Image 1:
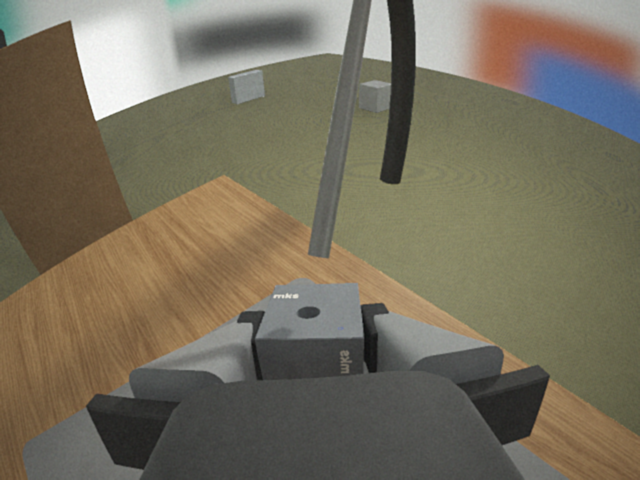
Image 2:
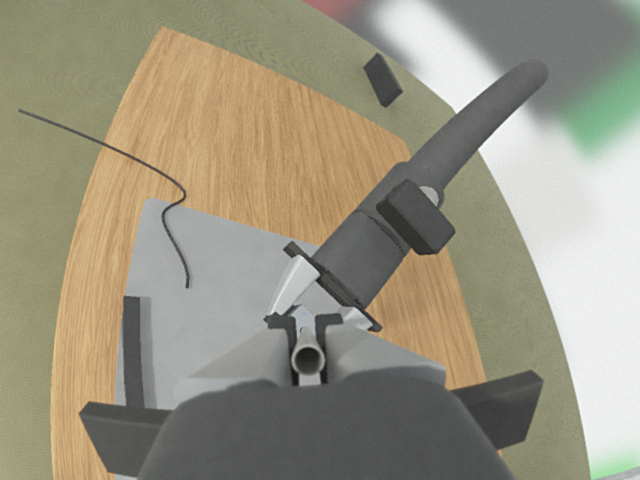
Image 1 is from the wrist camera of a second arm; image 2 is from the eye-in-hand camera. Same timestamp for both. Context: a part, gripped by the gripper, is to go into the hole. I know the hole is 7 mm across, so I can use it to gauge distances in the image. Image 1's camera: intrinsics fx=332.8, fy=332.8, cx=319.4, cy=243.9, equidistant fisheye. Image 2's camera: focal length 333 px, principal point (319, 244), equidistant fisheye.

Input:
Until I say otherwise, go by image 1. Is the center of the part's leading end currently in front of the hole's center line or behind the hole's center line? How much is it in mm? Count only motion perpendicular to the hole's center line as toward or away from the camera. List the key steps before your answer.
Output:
Image 1: tip at (318, 256), hole at (308, 312)
Image 2: tip at (306, 330), hole at (304, 331)
Let g be the gap along the axis, d the offset away from image 1's camera, and s the offset to the right in image 1
s ≈ 4.0 mm
In image 1 it looks 15.3 mm out along the axis: 0.86 g + 0.51 d - 0.01 s = 15.3
In image 2 it looks 1.1 mm out along the axis: 0.35 g - 0.62 d - 0.7 s = 1.1
Solving: g = 16.2 mm, d = 2.8 mm
Final answer: 2.8 mm behind

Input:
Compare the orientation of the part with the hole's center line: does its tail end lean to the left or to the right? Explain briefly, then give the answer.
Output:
Tip at (318, 256)
50 mm back along its center line: (347, 88)
If it were straight, that would be at (306, 71)
The difference has a component of 43.8 px to the right
At about 3.65 px/mm, that's 43.8 / 3.65 = 12.0 mm
Its tail end leans asin(12.0 / 50) = 14° that way, so its tip points to the left
Final answer: right

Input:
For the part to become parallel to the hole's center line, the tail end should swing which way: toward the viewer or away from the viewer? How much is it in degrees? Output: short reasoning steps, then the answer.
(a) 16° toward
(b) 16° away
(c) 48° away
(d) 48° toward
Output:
If it were straight, the part would be seen about 69° from end-on
It's seen about 85° from end-on
Its tail end leans 85 - 69 = 16° away from the viewer, so its tip points toward the viewer
Final answer: a

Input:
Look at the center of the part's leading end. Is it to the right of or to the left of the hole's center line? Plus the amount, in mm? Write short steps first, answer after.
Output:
Tip at (318, 256), hole at (308, 312)
Gap along the axis ≈ 16.2 mm
Pushed straight in, it lands at (321, 306)
Its miss has a component of 13.7 px to the right
Scale that way ≈ 3.4 px/mm
Offset = 13.7 / 3.4 = 4.0 mm
Final answer: 4.0 mm right

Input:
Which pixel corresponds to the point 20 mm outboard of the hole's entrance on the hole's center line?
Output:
(302, 247)

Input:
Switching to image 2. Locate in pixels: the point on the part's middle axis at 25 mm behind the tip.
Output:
(306, 332)

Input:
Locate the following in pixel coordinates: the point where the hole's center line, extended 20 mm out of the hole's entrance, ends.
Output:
(315, 331)

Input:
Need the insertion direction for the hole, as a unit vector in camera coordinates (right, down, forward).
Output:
[-0.39, 0.25, 0.89]

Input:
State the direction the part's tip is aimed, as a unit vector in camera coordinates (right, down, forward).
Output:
[-0.04, 0.22, 0.97]

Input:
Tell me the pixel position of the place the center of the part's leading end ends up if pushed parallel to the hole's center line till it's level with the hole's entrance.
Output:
(297, 330)
